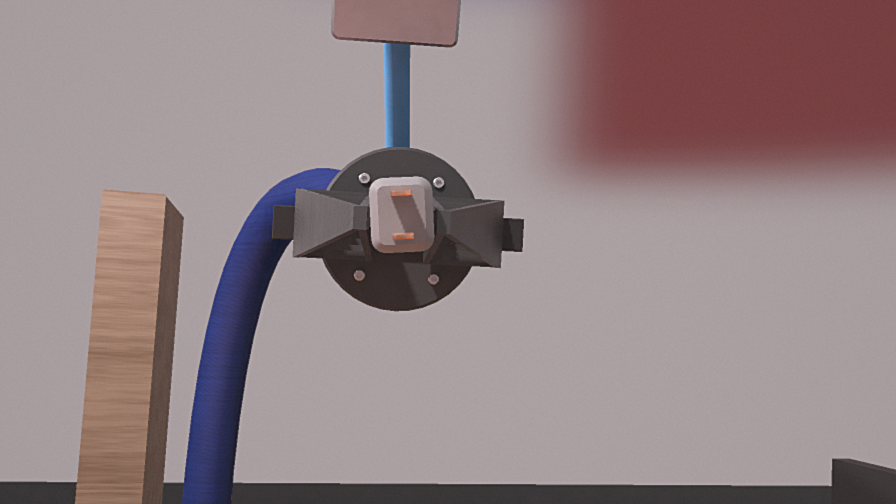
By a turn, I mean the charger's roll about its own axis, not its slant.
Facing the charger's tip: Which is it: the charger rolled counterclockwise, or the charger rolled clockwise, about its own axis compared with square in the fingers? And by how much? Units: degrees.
counterclockwise, 5.8 degrees
